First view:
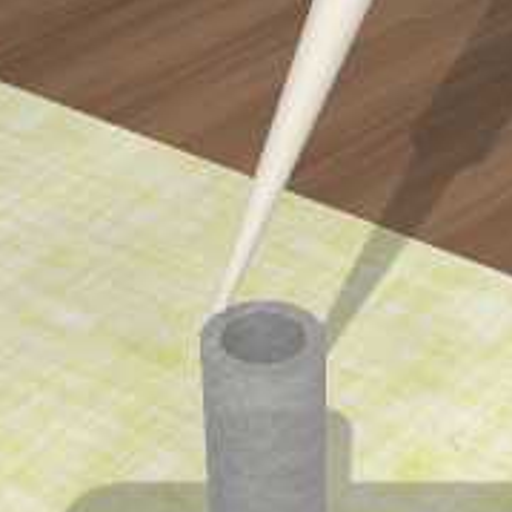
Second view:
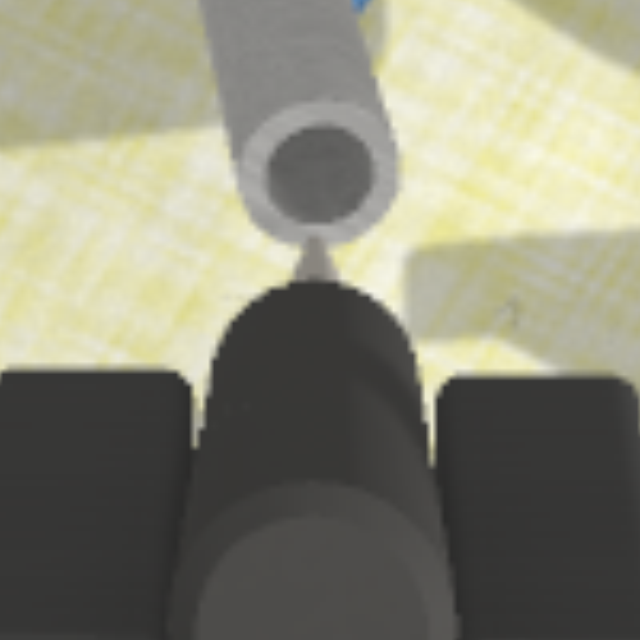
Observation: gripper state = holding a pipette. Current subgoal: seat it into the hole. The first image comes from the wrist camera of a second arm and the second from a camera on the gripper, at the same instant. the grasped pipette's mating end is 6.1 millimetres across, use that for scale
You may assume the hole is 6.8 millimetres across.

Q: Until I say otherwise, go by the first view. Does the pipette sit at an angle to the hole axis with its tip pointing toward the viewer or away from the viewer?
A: Toward

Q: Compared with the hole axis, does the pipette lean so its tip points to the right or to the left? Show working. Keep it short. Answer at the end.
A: Tip at (219, 307)
20 mm back along its center line: (308, 84)
If it were straight, that would be at (209, 79)
The difference has a component of 99.2 px to the right
At about 13.76 px/mm, that's 99.2 / 13.76 = 7.2 mm
Its rear end leans asin(7.2 / 20) = 21° that way, so its tip points to the left
Final answer: Left

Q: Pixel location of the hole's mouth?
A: (263, 337)

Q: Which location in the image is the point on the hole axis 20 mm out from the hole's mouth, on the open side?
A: (256, 115)

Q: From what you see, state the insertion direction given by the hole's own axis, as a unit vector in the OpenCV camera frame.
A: [0.00, 0.72, 0.69]

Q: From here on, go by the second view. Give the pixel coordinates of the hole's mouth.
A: (319, 175)

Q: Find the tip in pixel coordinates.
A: (316, 245)

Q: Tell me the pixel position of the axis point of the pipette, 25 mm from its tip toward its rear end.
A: (315, 306)

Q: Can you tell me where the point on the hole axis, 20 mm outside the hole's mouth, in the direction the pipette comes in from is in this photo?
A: (361, 337)

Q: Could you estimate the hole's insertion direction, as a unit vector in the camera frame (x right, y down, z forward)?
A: [-0.10, -0.32, 0.94]

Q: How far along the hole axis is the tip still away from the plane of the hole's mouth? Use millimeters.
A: 2.5 mm

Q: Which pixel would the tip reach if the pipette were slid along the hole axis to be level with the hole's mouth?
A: (311, 226)

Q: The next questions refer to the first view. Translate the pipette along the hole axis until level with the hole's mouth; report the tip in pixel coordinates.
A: (220, 332)
